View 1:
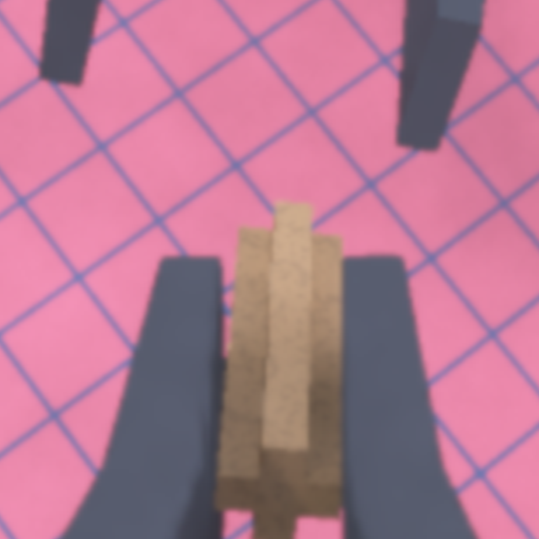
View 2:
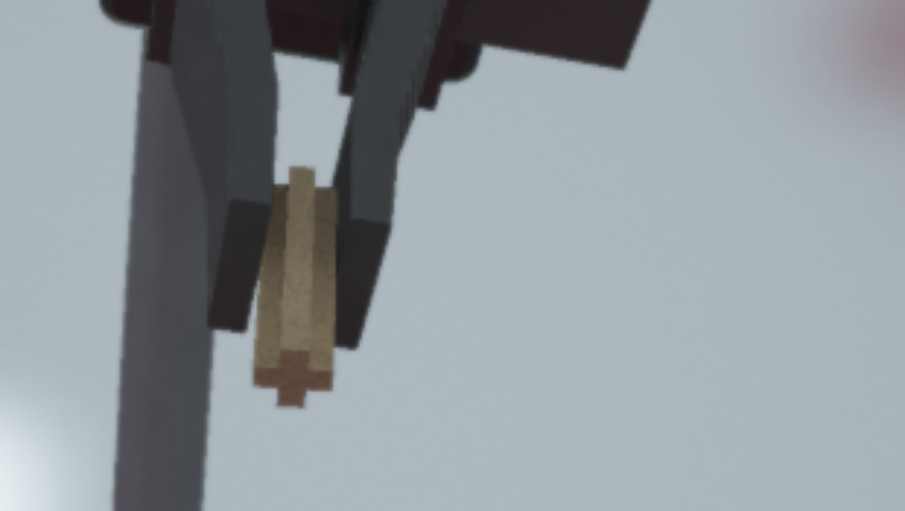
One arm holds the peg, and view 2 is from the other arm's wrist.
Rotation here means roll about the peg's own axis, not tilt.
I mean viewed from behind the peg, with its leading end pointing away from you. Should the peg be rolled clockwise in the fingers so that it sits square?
no

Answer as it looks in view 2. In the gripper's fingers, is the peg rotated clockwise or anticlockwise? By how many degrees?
7° anticlockwise

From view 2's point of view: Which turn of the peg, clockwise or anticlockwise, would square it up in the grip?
clockwise

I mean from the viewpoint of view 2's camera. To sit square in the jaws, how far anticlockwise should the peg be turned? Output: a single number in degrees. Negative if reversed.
-7
